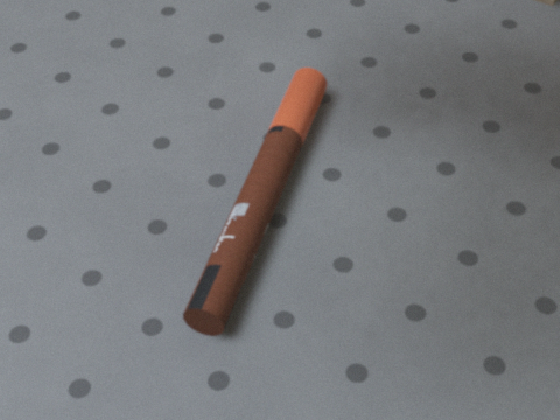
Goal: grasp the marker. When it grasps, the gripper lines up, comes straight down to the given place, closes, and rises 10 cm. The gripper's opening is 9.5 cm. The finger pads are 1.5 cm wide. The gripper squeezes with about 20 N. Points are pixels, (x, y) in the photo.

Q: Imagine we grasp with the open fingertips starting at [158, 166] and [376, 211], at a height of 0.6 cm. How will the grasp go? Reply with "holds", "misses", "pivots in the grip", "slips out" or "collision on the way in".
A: holds
